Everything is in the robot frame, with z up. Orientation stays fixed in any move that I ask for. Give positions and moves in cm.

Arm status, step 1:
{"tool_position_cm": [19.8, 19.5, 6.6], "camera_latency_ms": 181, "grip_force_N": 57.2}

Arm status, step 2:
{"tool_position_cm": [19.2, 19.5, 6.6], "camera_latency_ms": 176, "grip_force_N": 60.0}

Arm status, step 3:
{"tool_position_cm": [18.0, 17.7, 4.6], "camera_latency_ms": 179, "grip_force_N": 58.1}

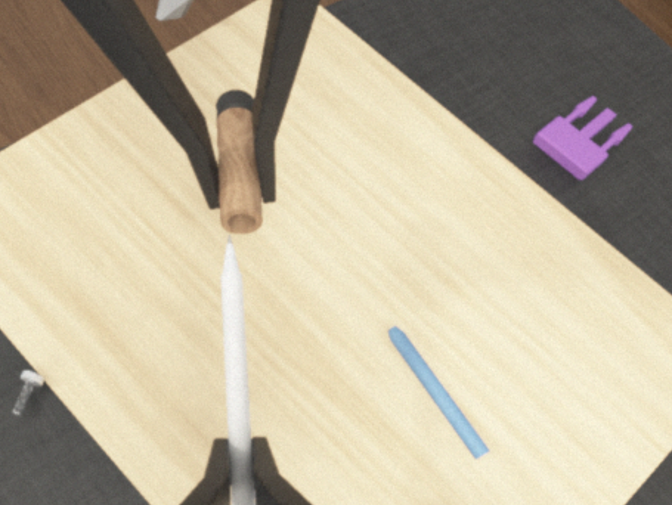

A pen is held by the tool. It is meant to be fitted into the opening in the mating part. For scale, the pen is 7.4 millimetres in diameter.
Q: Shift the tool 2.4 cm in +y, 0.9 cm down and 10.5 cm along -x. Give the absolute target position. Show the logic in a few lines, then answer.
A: Now at [18.0, 17.7, 4.6]
Move by [-10.5, 2.4, -0.9]
x: 18.0 - 10.5 = 7.5
y: 17.7 + 2.4 = 20.1
z: 4.6 - 0.9 = 3.7
Answer: [7.5, 20.1, 3.7]
